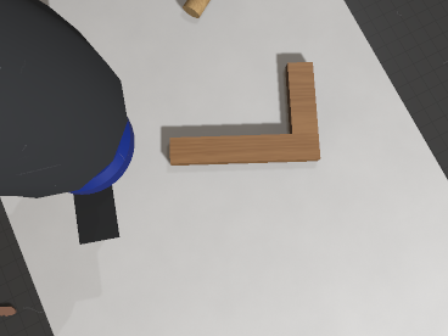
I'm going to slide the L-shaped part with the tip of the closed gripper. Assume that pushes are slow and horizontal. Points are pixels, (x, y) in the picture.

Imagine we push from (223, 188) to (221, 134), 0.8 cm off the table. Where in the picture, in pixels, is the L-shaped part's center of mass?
(263, 132)

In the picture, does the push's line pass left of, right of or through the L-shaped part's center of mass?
Left of it

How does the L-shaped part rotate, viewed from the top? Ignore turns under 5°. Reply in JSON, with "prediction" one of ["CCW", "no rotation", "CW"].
{"prediction": "CW"}
